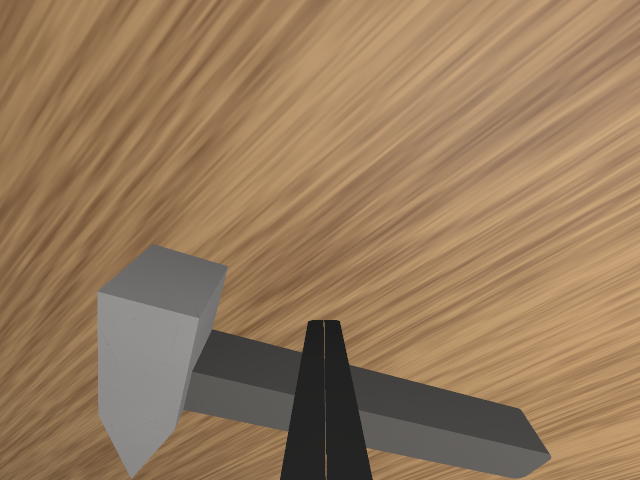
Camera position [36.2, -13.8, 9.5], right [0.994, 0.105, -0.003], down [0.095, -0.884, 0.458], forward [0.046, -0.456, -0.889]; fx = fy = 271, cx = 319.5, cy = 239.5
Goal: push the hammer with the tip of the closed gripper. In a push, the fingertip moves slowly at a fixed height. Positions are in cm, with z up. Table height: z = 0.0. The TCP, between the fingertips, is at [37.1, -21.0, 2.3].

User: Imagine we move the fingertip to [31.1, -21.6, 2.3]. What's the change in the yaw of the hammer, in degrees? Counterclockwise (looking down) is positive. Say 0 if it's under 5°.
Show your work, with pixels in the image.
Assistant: The push goes from [324, 327] to [155, 327].
In the image, it goes mostly left.
The center of mass is at [184, 366]. Projected to the push's height, it's at [175, 384].
The push's line passes above the center of mass.
Pushing left, above the center of mass, turns it counterclockwise.
Answer: 20

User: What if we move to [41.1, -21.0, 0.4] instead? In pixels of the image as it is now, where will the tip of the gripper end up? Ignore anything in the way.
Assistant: [417, 300]

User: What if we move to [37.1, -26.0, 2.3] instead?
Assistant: [311, 411]
